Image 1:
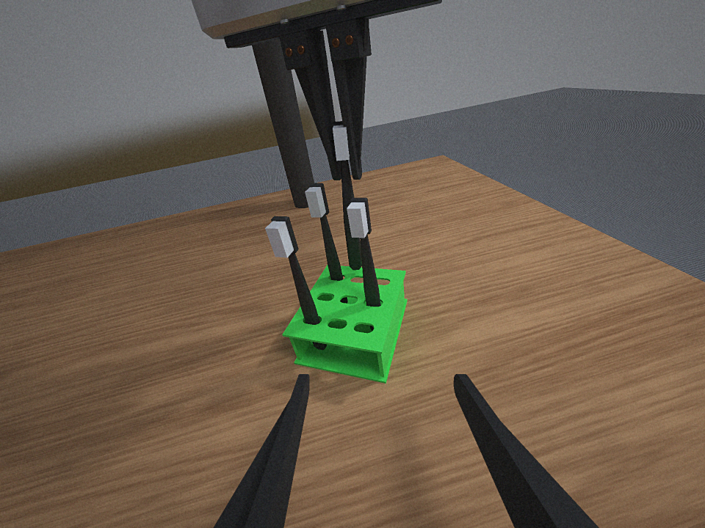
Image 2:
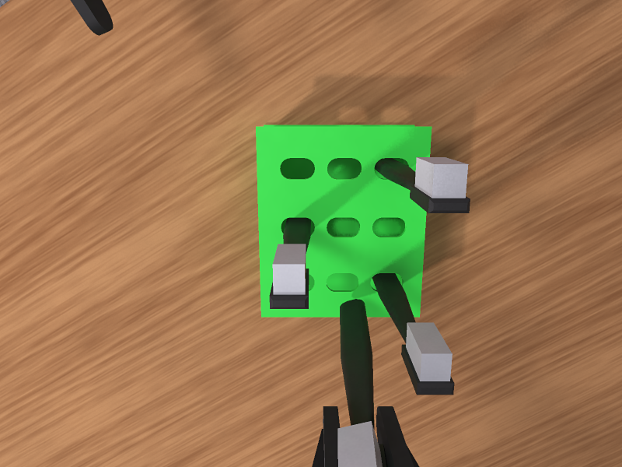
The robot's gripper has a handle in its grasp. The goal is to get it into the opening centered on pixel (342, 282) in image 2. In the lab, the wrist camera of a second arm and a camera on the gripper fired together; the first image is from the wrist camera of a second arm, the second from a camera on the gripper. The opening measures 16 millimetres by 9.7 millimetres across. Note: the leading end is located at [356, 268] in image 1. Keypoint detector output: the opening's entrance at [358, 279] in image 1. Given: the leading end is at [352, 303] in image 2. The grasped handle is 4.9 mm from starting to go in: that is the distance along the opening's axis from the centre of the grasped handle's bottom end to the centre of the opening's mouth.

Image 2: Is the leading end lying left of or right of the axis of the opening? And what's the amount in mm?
2.5 mm right
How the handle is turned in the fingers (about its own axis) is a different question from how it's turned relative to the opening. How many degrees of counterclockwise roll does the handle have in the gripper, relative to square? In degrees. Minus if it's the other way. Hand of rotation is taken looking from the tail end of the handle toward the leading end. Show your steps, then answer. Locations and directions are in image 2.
Across its leading end, its midline runs from [344, 305] to [359, 301]
Square in the fingers, that would run from [344, 303] to [359, 303]
So it's rolled about 17° counterclockwise
So: 17
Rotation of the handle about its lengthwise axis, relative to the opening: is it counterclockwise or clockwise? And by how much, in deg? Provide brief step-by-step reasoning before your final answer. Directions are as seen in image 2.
Across its leading end, its midline runs from [344, 305] to [359, 301]
Matched to the opening, that would run from [344, 303] to [359, 303]
So it's rolled about 17° counterclockwise
So: 17° counterclockwise
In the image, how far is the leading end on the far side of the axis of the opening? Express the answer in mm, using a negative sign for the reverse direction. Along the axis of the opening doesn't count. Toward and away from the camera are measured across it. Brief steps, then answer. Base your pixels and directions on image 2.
Image 2: leading end at [352, 303], opening at [342, 282]
Image 1: leading end at [356, 268], opening at [358, 279]
Let g be the gap along the axis, d the offset away from image 2's camera, and s the offset to the right in image 2
s ≈ 2.5 mm
In image 2 it looks 10.6 mm out along the axis: 0.35 g + 0.94 d - 0.01 s = 10.6
In image 1 it looks 9.9 mm out along the axis: 0.79 g + 0.6 d + 0.12 s = 9.9
Solving: g = 5.0 mm, d = 9.5 mm
So: 9.5
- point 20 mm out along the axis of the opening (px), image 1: [355, 261]
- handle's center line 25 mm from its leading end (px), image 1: [353, 246]
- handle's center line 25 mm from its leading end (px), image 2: [354, 326]
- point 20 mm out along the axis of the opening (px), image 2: [345, 298]
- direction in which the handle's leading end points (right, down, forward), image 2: [0.05, -0.25, 0.97]
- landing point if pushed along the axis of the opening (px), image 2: [351, 299]
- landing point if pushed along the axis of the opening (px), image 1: [356, 273]
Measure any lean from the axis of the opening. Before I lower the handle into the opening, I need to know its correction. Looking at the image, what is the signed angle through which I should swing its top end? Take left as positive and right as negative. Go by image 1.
3°
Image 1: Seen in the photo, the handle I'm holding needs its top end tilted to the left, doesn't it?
Yes
